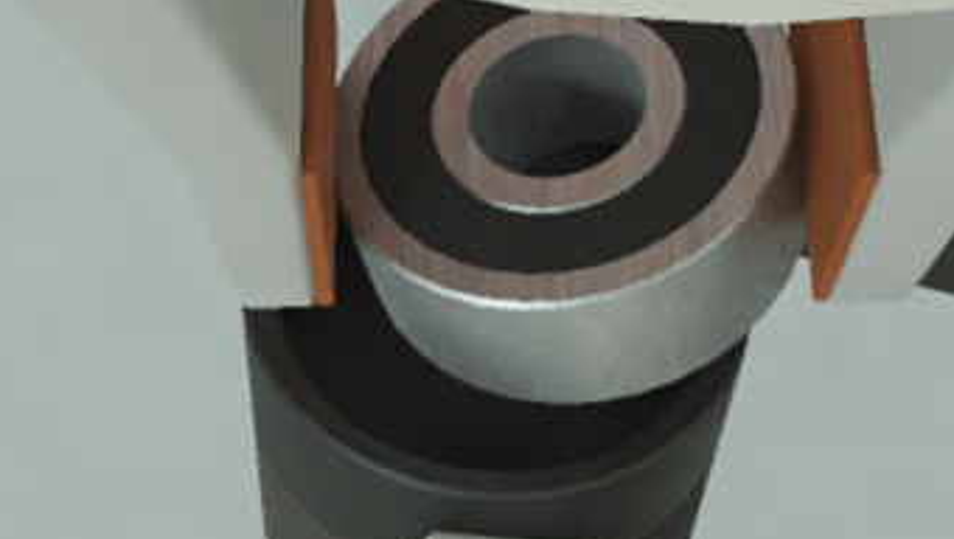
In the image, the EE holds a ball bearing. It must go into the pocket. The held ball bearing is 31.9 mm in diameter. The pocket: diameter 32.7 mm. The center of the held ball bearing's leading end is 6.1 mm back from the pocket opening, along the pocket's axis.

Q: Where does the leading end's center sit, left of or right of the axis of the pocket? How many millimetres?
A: right, 6 mm
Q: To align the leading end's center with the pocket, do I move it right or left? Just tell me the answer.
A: left
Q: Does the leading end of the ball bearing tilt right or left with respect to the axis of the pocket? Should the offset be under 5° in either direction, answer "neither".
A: right
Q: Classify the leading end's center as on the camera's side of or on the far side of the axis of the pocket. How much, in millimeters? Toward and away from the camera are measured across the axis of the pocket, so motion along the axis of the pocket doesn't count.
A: far side, 2 mm
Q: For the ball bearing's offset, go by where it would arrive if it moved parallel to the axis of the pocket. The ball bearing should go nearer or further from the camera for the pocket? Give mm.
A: Nearer, 2 mm.
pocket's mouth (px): (498, 269)
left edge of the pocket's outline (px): (279, 243)
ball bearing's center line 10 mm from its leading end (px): (562, 123)
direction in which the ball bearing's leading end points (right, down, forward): [0.20, 0.53, 0.82]
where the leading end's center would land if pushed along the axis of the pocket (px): (577, 257)
